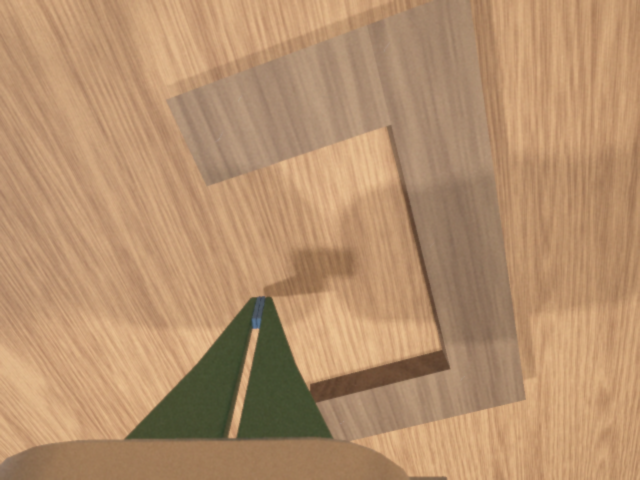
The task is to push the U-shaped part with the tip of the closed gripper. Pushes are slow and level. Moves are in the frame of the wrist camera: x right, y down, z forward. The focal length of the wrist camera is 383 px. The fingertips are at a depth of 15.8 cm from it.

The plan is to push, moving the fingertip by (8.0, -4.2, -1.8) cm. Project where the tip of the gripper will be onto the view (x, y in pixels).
(472, 194)

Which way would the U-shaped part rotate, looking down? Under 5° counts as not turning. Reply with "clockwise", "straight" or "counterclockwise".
clockwise

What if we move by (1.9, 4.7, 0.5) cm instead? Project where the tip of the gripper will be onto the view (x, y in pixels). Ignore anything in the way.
(307, 409)
